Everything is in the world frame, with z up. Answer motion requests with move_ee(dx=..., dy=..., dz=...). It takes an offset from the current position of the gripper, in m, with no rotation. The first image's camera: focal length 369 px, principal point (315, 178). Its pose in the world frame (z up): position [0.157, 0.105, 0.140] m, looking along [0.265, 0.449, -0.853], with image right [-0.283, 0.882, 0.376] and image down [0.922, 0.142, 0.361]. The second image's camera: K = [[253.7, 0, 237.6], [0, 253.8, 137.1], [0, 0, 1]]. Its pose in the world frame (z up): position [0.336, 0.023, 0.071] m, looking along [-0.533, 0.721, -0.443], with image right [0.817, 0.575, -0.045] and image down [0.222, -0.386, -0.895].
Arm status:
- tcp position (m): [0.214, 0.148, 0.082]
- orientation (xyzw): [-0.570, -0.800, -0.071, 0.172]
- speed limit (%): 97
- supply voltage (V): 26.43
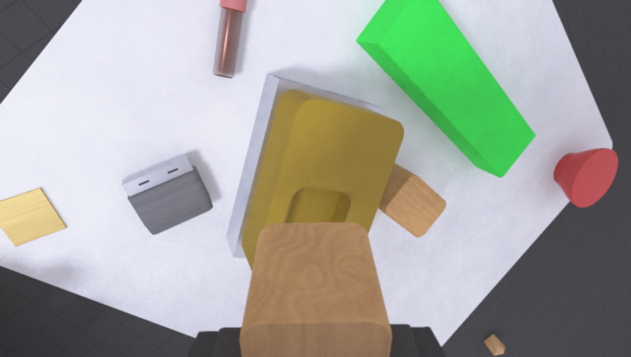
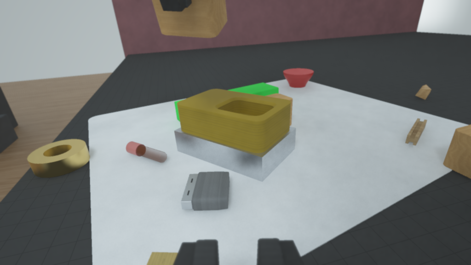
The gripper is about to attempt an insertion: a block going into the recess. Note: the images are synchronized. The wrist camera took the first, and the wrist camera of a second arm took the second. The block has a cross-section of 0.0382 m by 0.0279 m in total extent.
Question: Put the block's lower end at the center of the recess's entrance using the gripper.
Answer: move_ee(dx=0.016, dy=0.032, dz=-0.061)
